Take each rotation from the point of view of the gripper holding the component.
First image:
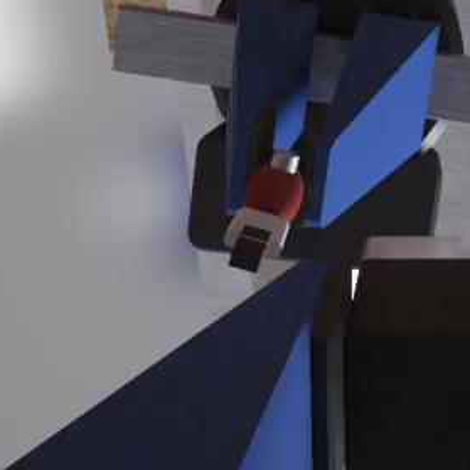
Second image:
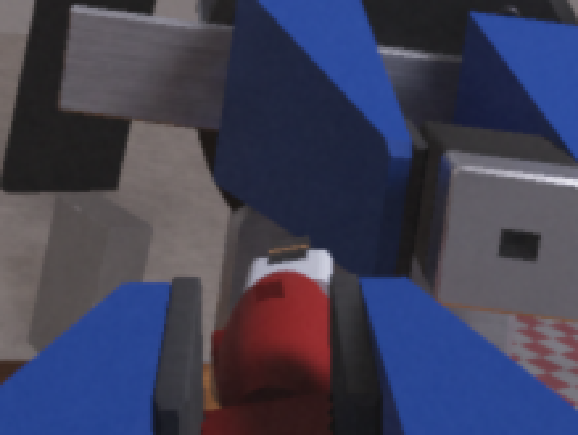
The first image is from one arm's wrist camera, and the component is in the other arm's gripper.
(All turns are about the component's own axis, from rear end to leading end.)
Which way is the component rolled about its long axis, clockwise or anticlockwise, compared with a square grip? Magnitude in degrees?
anticlockwise, 8°
